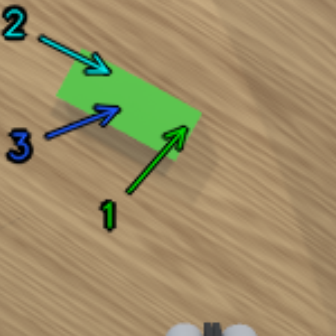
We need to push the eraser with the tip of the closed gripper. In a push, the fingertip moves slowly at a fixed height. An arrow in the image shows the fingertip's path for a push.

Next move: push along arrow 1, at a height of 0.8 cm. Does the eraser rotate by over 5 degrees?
Yes
